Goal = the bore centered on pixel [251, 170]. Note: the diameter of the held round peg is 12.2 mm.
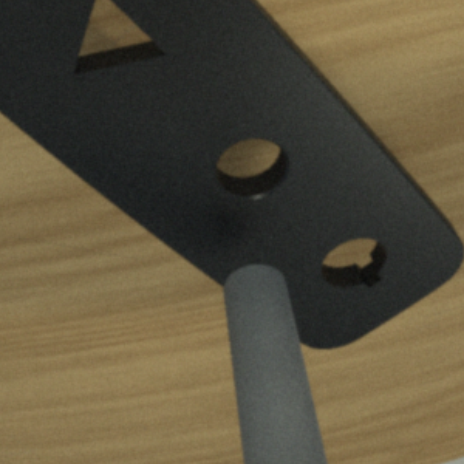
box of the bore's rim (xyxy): [216, 140, 287, 197]
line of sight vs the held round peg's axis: 43°
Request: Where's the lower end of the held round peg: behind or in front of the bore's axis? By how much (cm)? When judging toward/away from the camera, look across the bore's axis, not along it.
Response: behind, 2.05 cm
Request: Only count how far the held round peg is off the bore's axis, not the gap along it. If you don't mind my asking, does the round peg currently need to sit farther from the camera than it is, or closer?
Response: closer
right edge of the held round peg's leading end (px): [285, 281]
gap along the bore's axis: 1.06 cm
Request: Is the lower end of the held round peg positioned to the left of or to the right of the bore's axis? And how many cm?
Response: left, 0.48 cm
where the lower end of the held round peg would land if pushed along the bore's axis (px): [246, 251]
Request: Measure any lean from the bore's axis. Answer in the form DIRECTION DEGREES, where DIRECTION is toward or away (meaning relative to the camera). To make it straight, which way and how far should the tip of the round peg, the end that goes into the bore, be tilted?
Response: toward 5
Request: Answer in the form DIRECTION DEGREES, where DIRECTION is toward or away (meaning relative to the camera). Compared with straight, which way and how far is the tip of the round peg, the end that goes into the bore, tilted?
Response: away 5
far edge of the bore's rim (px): [258, 196]
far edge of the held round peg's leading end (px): [259, 309]
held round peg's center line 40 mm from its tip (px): [284, 458]
